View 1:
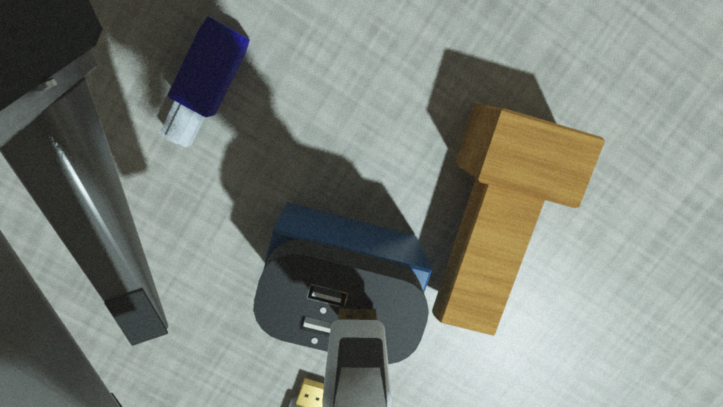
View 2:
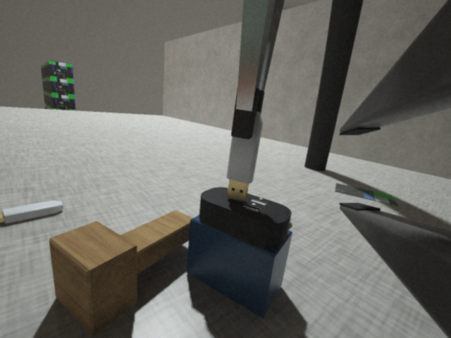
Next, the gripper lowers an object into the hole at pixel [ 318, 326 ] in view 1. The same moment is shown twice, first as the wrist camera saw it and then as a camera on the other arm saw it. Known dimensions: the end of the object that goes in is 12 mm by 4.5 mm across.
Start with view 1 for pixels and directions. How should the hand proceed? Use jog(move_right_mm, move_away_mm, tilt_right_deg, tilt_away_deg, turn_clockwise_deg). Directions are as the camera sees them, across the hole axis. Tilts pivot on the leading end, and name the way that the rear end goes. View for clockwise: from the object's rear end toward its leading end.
jog(-12.7, 5.5, 1, 0, 15)
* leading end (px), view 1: (357, 314)
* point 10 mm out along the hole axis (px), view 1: (316, 341)
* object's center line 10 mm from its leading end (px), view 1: (357, 329)
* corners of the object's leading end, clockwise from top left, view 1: (339, 308), (376, 308), (375, 321), (339, 320)
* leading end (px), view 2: (236, 197)
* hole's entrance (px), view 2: (257, 201)
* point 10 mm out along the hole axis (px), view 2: (260, 187)
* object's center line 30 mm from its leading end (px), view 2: (244, 151)
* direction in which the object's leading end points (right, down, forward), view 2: [-0.13, 0.95, 0.27]
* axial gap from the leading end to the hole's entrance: 2 mm
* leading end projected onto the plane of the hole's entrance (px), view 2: (236, 200)
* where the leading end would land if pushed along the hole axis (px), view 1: (357, 312)

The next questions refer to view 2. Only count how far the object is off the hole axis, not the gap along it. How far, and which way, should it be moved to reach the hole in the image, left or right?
13 mm right

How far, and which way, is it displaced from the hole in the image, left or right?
13 mm left
